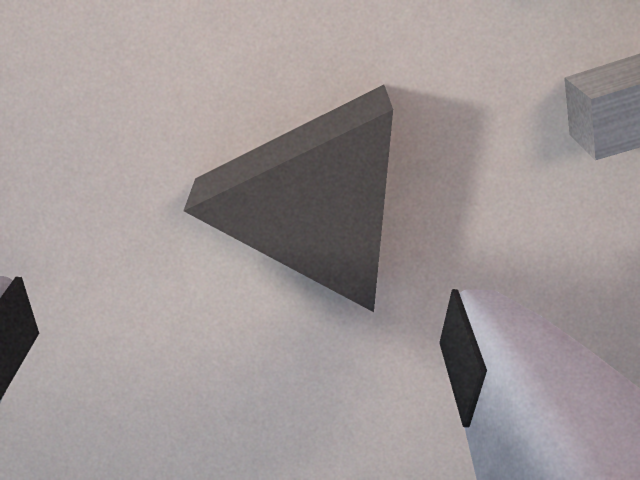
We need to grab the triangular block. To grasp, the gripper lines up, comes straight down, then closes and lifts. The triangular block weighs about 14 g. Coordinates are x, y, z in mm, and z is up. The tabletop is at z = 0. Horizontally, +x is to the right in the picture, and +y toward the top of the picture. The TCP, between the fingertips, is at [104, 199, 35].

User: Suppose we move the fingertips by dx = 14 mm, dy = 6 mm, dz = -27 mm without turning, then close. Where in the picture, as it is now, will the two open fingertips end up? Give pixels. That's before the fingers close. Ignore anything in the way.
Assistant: [135, 204] and [483, 216]

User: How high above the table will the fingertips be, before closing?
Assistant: 8 mm

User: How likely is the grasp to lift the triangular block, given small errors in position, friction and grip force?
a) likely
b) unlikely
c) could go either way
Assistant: a

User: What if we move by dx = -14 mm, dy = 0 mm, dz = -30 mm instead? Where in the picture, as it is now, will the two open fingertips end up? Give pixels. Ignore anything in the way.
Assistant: [26, 221] and [361, 232]

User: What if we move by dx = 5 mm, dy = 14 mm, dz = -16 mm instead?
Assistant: [69, 196] and [460, 209]

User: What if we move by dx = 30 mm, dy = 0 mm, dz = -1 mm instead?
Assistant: [191, 299] and [594, 310]

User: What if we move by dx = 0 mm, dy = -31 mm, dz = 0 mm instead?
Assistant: [73, 416] and [427, 422]
